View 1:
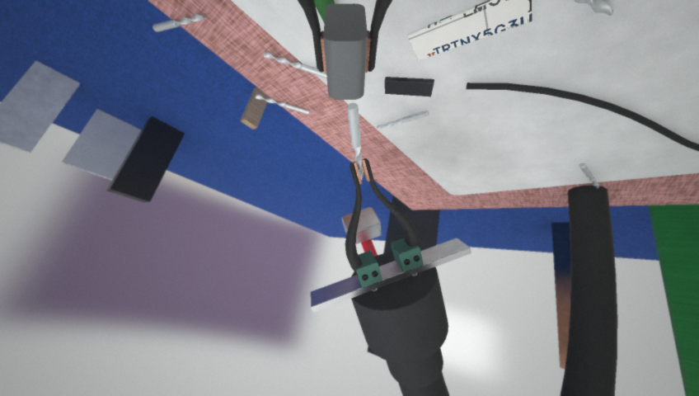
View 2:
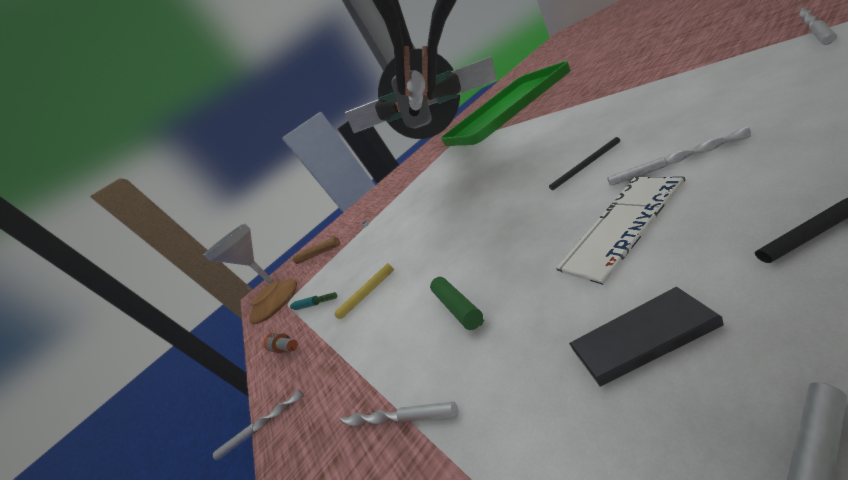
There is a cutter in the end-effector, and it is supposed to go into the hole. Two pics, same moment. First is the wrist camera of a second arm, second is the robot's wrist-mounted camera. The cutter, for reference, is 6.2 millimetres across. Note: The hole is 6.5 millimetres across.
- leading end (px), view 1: [352, 105]
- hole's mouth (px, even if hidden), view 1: [346, 72]
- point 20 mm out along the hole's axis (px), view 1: [346, 107]
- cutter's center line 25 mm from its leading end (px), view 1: [355, 137]
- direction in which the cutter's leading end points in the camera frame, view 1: [-0.09, -0.50, -0.86]
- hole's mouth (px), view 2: [414, 110]
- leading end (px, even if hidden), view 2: [415, 104]
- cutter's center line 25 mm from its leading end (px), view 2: [415, 98]
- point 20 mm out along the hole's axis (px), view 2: [410, 107]
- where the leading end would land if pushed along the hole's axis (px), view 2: [418, 107]
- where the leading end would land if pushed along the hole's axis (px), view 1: [352, 73]
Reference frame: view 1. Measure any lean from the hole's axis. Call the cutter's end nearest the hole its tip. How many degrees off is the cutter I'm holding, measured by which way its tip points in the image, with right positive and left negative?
-6°
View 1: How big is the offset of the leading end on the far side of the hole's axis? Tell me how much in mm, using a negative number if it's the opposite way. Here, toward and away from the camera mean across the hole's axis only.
-1
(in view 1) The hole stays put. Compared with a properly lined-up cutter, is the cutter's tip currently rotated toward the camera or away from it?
The tip is rotated 2° toward the camera.
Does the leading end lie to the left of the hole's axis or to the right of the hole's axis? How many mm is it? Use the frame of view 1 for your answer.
3 mm right
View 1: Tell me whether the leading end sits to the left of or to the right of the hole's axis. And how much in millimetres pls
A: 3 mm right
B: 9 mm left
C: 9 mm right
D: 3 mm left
A
